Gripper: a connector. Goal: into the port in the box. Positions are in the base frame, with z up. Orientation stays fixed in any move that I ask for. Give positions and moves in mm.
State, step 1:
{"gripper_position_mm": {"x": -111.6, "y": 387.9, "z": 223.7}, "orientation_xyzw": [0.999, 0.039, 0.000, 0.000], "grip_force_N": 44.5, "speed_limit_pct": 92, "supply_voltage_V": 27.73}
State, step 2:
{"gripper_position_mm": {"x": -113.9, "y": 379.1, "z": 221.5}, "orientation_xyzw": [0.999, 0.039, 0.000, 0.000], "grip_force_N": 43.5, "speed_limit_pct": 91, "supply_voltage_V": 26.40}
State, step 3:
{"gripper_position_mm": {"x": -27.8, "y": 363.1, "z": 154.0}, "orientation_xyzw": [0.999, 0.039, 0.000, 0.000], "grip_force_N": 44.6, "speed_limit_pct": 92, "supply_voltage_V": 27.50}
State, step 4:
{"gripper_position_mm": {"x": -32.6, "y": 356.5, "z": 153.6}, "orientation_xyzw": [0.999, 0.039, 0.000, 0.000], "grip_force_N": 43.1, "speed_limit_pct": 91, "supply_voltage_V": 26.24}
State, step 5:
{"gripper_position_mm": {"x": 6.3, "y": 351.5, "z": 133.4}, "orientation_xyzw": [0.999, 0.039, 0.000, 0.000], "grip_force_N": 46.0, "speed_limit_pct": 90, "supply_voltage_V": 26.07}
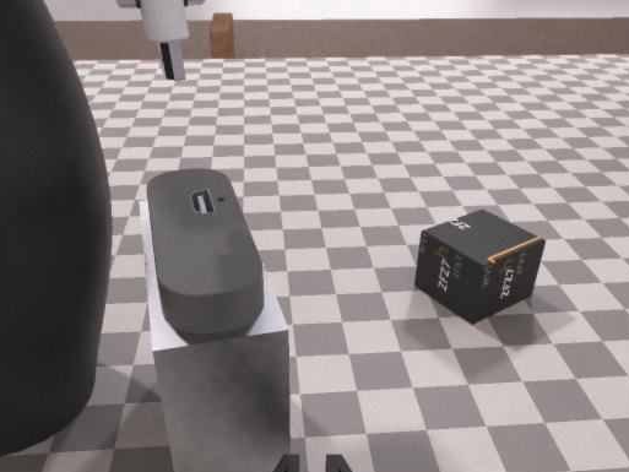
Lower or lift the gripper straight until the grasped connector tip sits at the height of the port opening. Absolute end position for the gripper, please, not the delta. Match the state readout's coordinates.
{"x": 6.3, "y": 351.5, "z": 98.1}
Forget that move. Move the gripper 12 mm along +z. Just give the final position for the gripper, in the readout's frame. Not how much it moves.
{"x": 6.3, "y": 351.5, "z": 145.4}
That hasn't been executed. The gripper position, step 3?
{"x": -27.8, "y": 363.1, "z": 154.0}
